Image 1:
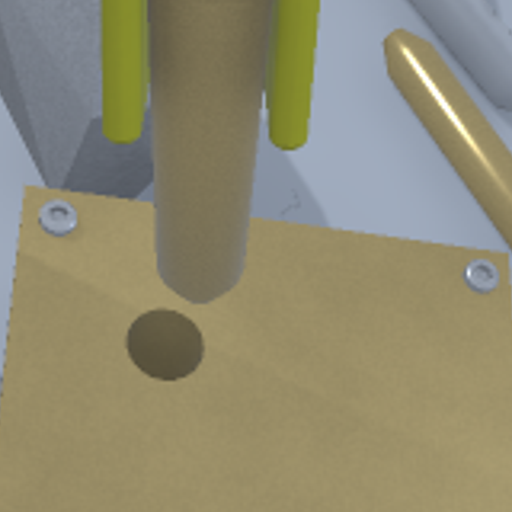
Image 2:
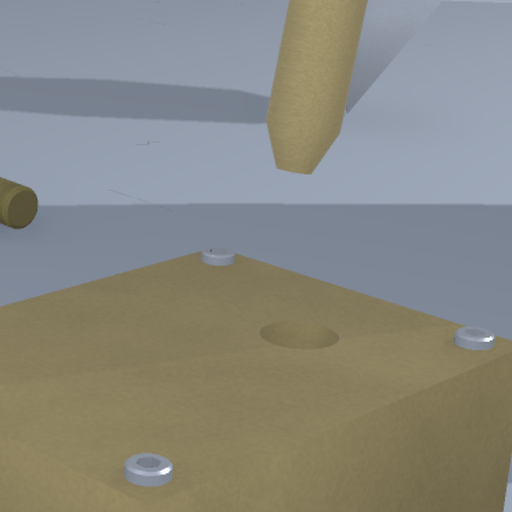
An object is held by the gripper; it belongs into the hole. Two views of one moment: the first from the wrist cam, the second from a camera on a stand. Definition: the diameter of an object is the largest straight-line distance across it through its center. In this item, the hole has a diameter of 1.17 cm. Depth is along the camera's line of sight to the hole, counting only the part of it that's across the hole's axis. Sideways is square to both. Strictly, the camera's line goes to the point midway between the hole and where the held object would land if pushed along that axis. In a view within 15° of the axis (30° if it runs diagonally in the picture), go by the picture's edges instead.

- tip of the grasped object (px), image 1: (199, 286)
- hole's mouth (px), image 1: (165, 344)
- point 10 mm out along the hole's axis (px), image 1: (178, 313)
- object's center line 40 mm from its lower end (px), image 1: (207, 78)
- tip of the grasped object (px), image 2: (293, 170)
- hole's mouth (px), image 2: (299, 335)
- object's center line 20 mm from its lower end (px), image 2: (322, 30)
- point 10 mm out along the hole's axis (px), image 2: (304, 270)
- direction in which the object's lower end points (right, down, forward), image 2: [-0.16, 0.96, 0.23]
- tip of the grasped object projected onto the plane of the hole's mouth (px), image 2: (281, 329)
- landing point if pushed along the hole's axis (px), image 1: (165, 364)
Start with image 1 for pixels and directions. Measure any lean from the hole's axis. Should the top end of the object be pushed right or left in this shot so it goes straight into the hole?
Right.
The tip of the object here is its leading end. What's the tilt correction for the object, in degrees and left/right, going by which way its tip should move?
10° left
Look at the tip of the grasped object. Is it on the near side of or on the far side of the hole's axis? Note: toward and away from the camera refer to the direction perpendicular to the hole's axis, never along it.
near side
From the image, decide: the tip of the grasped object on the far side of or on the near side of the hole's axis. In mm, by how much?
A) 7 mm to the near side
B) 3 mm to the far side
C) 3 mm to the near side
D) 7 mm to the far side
C
